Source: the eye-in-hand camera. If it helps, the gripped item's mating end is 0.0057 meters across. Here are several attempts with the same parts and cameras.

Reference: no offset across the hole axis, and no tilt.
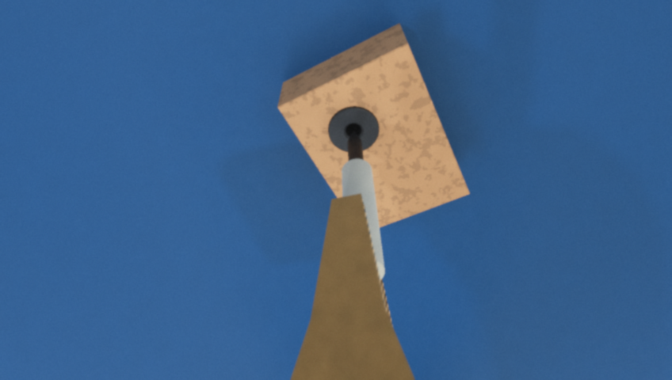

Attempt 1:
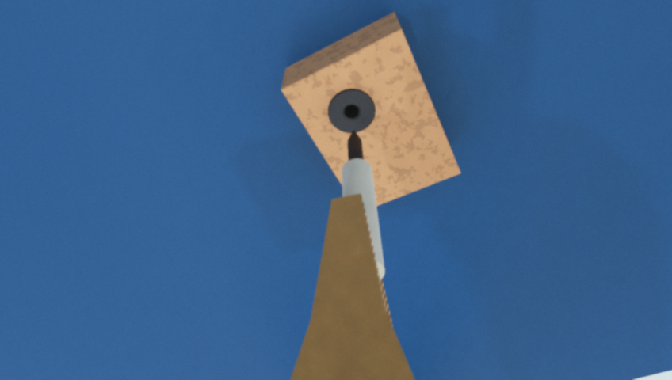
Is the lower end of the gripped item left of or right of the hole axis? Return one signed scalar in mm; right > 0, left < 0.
0.2

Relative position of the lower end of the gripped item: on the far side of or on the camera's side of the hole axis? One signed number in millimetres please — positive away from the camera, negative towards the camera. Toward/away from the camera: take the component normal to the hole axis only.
-0.1

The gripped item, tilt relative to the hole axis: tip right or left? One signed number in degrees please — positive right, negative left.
0

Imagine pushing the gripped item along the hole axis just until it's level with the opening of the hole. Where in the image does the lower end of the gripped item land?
[352, 112]

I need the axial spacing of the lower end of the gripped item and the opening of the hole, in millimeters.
16.5

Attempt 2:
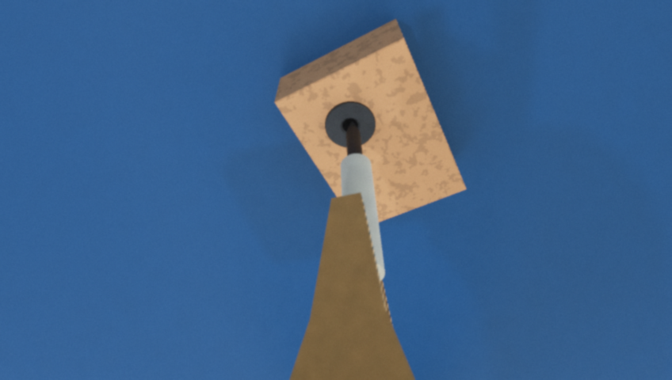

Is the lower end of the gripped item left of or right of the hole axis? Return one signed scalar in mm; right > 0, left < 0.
0.8

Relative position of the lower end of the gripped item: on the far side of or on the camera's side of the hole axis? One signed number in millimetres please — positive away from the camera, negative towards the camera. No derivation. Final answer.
-3.2

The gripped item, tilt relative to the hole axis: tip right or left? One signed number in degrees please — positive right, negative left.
0

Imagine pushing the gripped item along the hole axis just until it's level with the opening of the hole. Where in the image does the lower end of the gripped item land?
[351, 119]

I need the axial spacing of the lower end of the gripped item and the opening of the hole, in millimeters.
2.4
